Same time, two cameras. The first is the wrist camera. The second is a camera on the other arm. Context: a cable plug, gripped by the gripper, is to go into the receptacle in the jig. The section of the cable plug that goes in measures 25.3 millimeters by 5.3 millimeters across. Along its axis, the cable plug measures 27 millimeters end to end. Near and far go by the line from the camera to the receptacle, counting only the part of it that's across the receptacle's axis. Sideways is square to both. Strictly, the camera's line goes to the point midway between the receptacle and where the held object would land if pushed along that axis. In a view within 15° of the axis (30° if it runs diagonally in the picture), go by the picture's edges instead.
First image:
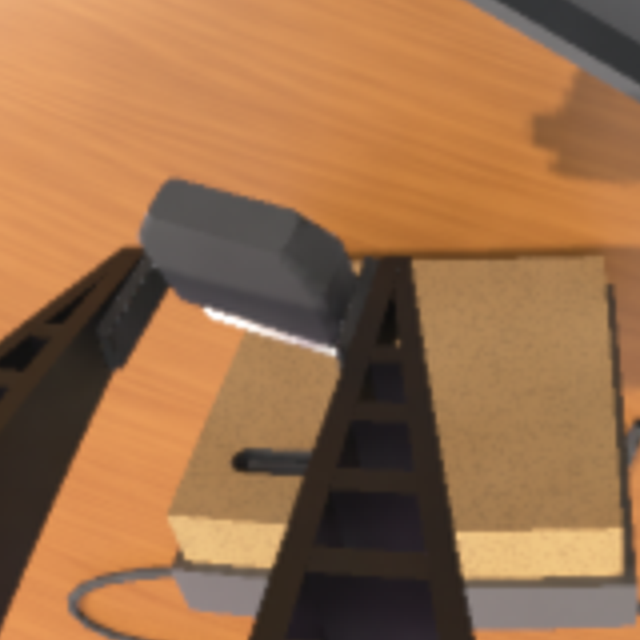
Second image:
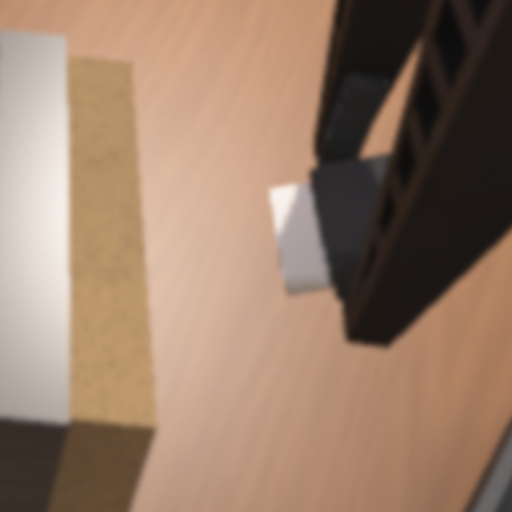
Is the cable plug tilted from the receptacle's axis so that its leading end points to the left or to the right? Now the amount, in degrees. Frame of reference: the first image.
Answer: right, 10°
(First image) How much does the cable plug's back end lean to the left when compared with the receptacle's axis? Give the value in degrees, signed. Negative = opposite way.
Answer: 10
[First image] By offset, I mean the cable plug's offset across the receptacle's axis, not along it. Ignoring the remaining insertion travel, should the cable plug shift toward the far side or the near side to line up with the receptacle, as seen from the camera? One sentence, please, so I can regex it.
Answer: It should shift toward the near side.
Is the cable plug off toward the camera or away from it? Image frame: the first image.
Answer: away
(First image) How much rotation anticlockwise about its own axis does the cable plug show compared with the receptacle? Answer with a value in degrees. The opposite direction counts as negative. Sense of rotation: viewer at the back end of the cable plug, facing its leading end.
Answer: -16
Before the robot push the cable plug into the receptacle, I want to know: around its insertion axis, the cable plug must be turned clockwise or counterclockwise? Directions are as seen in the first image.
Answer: Counterclockwise
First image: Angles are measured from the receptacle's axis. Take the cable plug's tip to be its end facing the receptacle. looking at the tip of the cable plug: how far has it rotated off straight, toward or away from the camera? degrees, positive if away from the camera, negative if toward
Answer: +23°
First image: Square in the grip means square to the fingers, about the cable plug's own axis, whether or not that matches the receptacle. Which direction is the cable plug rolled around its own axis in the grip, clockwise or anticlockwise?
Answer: clockwise
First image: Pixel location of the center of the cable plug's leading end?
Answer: (282, 322)
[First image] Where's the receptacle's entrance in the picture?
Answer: (310, 463)
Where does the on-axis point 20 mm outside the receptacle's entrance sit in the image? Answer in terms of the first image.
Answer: (283, 362)
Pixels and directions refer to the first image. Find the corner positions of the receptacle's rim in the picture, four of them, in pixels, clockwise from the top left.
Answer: (237, 446), (394, 453), (389, 479), (227, 472)
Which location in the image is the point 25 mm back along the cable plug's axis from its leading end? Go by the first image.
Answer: (225, 222)
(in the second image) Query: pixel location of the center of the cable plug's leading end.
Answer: (278, 240)
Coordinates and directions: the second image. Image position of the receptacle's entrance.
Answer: (123, 209)
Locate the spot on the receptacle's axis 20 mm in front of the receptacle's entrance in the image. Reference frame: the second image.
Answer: (254, 223)
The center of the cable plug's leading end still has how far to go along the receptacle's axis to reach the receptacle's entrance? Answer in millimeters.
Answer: 24.4 mm
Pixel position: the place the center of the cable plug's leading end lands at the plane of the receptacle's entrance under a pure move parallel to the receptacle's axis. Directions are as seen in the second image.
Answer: (119, 224)
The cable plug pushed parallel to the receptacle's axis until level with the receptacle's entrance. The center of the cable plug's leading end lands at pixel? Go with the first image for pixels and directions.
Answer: (314, 447)
